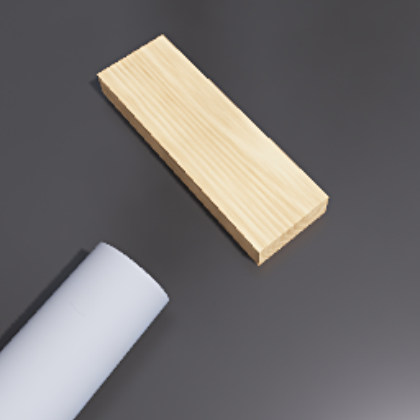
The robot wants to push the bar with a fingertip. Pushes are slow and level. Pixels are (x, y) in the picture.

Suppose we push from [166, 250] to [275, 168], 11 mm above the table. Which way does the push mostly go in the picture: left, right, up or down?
right

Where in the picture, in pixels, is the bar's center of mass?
[206, 140]

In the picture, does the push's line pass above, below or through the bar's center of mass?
Below it

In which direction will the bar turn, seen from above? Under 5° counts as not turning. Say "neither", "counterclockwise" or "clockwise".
counterclockwise
